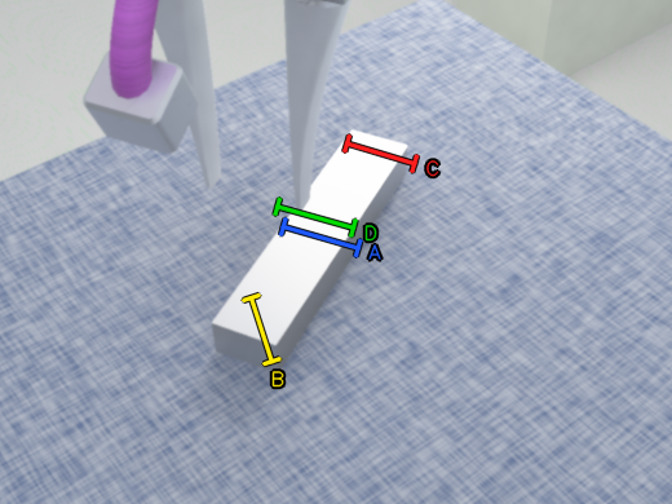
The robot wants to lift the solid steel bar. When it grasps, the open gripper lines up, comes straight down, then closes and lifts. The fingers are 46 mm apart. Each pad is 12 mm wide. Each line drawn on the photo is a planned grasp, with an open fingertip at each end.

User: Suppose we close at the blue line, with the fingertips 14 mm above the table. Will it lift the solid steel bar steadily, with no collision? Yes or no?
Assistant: Yes
